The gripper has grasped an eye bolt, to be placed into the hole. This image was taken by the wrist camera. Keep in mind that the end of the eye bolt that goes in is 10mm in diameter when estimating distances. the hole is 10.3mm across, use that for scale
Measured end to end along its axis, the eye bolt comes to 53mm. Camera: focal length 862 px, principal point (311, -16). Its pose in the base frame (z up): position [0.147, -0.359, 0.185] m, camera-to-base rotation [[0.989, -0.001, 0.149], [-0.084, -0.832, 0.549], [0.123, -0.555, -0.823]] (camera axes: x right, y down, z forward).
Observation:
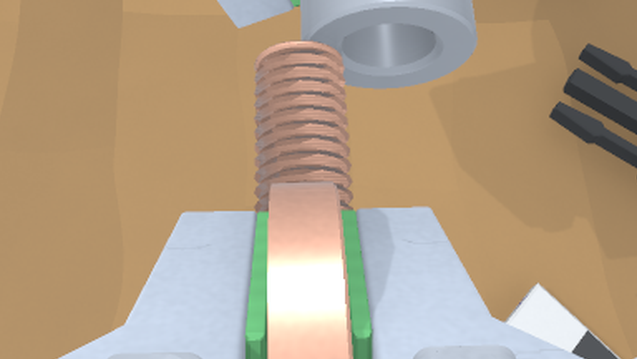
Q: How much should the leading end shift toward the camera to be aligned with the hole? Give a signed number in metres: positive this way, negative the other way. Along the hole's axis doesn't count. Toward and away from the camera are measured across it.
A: +0.001

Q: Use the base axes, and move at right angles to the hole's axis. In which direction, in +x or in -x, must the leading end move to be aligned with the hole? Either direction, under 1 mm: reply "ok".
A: +x

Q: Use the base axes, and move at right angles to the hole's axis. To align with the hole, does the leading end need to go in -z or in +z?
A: +z

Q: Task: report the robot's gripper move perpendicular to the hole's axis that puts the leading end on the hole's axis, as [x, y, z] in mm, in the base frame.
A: [9.6, -0.6, 2.6]

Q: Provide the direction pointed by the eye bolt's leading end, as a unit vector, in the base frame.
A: [0.04, 1.00, 0.01]

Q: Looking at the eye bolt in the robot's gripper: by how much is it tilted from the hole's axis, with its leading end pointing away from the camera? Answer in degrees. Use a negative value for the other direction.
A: 0

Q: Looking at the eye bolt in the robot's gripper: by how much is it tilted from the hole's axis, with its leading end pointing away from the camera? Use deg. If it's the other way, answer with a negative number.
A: 0
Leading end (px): (299, 60)
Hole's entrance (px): (389, 51)
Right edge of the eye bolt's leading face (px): (342, 58)
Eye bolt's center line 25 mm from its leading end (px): (307, 296)
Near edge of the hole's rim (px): (390, 27)
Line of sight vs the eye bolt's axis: 62°
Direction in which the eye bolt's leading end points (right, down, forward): [-0.04, -0.84, 0.55]

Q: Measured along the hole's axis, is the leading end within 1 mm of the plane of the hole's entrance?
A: Yes
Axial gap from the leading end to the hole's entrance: 0.000 m
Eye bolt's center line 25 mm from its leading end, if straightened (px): (302, 296)
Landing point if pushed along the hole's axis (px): (299, 58)
